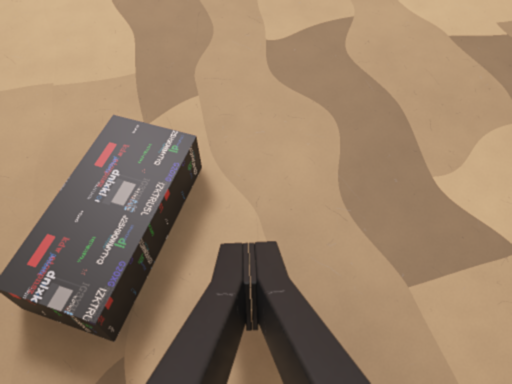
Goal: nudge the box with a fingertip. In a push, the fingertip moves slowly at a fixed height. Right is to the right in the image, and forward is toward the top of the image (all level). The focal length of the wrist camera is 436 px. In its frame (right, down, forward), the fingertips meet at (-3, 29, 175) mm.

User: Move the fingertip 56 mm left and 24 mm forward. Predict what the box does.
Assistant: It slides along with almost no turn.

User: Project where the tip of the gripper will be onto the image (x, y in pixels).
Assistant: (119, 212)

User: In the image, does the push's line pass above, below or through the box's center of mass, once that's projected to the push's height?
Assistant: Through it
